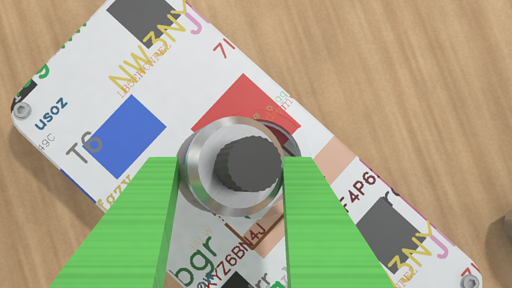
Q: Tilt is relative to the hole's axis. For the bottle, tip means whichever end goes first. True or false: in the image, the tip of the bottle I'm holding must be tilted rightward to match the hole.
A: True

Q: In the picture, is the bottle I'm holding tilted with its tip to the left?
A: Yes

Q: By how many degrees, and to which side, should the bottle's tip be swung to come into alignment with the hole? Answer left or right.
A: 16 degrees, right

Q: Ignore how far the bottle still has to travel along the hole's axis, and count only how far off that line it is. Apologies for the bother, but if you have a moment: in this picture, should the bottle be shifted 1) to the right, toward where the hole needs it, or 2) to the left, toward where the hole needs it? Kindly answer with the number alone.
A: 1

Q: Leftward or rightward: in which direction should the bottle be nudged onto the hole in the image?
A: Rightward

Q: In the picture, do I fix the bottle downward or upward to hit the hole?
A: Fix it upward in the picture.
